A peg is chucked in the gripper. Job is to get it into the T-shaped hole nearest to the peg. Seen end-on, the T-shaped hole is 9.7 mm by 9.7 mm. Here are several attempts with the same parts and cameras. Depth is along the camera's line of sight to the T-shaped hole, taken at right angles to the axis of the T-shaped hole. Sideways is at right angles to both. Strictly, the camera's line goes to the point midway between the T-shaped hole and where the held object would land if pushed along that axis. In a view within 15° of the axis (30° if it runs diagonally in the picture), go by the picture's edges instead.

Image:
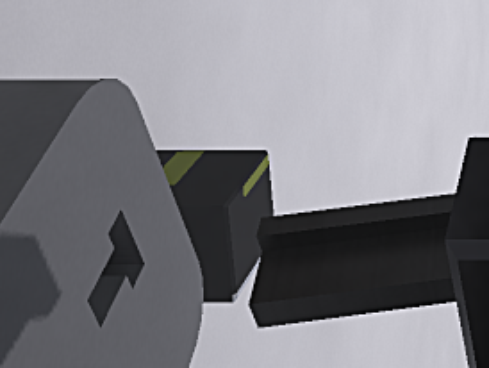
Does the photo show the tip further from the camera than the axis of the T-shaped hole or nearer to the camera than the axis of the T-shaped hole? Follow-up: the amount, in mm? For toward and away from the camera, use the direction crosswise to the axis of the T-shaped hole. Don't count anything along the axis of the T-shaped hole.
4.5 mm nearer

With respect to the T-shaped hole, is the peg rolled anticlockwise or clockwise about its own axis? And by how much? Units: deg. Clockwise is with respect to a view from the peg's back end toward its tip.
0.7° clockwise
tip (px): (262, 279)
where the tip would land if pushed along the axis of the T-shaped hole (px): (92, 280)
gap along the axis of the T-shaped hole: 18.0 mm

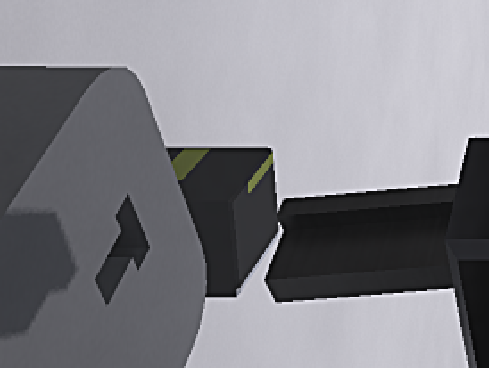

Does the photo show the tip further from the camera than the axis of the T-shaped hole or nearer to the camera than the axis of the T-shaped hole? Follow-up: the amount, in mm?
1.8 mm nearer

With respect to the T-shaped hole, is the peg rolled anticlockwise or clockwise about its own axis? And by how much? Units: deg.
0.0°
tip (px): (283, 256)
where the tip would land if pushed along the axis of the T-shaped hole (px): (112, 256)
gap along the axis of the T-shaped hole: 19.2 mm

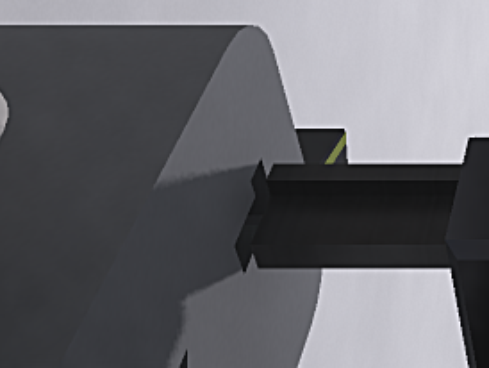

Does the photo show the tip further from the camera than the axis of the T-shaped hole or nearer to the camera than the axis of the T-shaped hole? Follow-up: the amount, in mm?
0.0 mm

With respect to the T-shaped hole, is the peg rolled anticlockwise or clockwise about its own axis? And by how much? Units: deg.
0.0°
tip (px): (268, 222)
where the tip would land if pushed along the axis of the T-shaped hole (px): (255, 222)
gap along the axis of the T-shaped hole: 1.4 mm

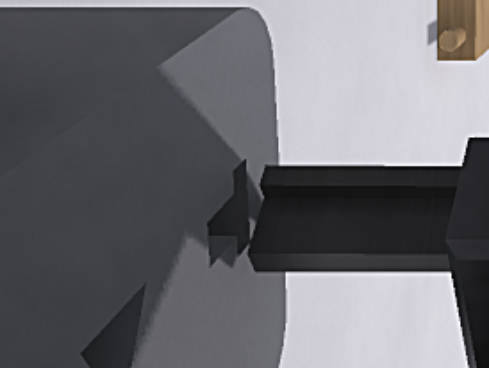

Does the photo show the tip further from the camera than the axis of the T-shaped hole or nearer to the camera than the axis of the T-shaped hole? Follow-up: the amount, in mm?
4.2 mm further

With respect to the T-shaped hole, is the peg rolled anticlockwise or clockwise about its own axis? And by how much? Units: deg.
33.7° anticlockwise
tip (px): (262, 223)
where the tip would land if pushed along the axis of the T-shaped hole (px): (244, 223)
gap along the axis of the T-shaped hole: 2.0 mm
